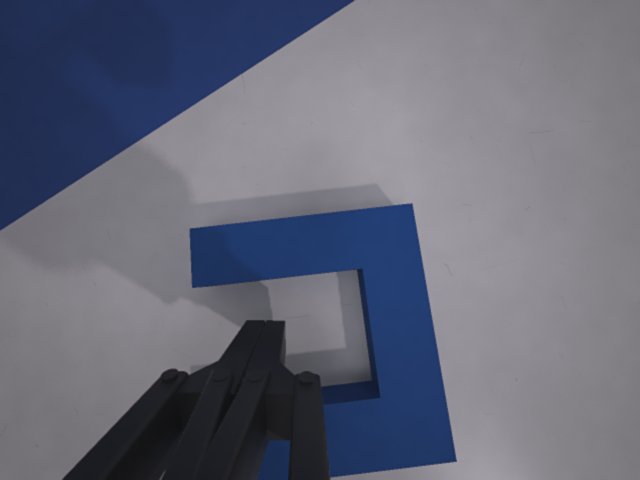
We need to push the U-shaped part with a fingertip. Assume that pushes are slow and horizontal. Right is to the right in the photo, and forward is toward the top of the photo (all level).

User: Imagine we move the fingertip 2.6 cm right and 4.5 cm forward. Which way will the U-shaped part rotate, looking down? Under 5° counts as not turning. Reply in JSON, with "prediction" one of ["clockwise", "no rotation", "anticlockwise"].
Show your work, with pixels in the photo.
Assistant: The push goes from (266, 336) to (324, 235).
In the photo, it goes mostly up.
The center of mass is at (331, 331).
The push's line passes left of the center of mass.
Pushing up, left of the center of mass, turns it clockwise.
Answer: {"prediction": "clockwise"}
